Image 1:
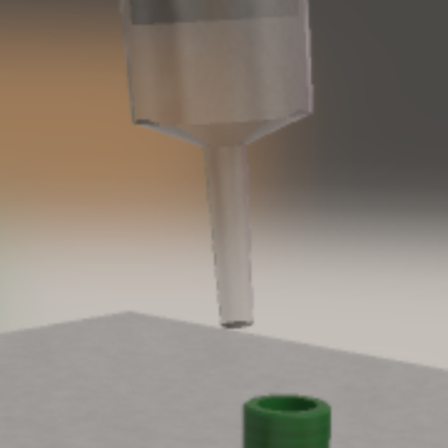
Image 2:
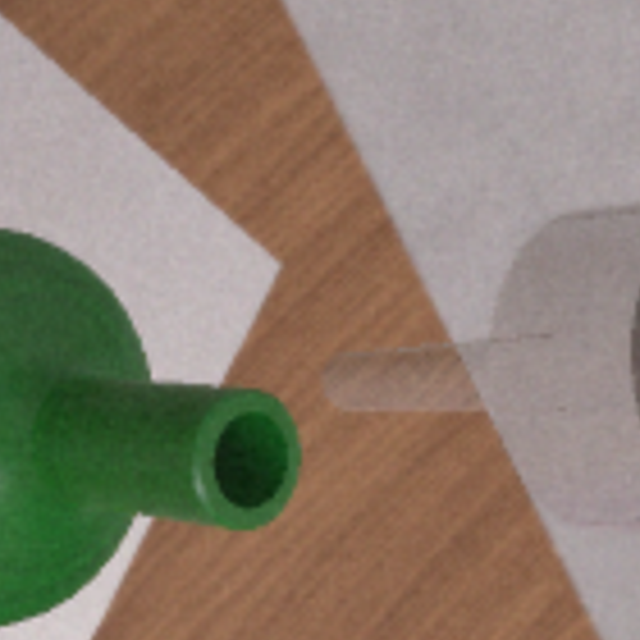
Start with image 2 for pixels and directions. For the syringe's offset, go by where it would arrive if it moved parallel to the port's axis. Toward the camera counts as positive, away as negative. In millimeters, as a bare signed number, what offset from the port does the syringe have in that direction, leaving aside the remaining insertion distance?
0.8

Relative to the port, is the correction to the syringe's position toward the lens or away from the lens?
Away from the lens

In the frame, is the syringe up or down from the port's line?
It's up from the line in the frame.

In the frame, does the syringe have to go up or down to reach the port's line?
It has to go down in the frame.

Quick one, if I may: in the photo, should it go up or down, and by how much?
Down, 6.5 mm

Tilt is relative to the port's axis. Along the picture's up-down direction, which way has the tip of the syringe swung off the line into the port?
Downward

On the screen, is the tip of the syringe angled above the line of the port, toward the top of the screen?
No
